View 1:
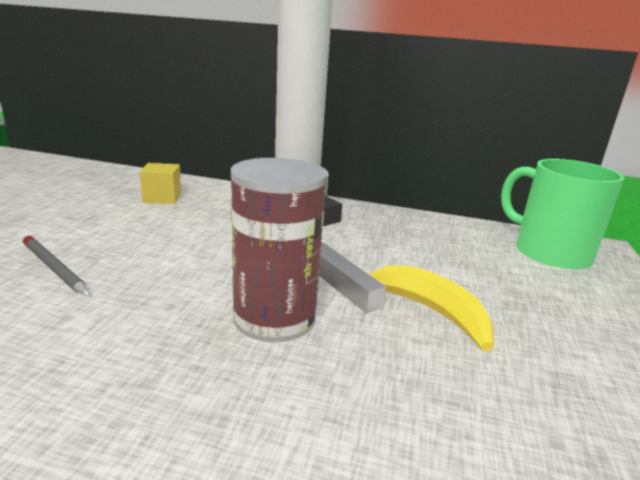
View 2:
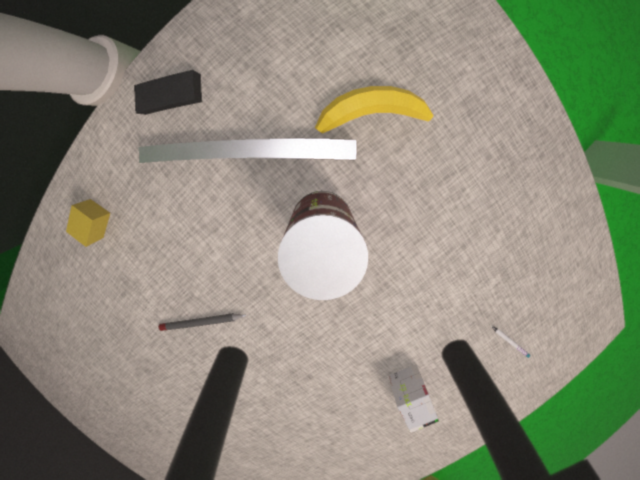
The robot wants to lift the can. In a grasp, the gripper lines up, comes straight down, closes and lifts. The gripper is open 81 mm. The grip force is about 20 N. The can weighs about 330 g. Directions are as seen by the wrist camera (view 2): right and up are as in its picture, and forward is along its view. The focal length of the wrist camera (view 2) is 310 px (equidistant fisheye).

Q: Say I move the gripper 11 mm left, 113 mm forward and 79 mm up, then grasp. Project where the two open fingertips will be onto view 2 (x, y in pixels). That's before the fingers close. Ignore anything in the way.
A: (267, 199) and (373, 198)

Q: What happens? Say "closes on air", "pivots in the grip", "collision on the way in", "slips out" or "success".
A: closes on air

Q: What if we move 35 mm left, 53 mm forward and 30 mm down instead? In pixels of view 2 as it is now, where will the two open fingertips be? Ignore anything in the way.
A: (215, 367) and (347, 370)

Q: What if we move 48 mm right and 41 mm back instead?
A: (383, 408) and (585, 367)

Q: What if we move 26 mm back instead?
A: (232, 384) and (466, 375)

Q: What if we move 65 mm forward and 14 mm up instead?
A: (271, 296) and (403, 293)
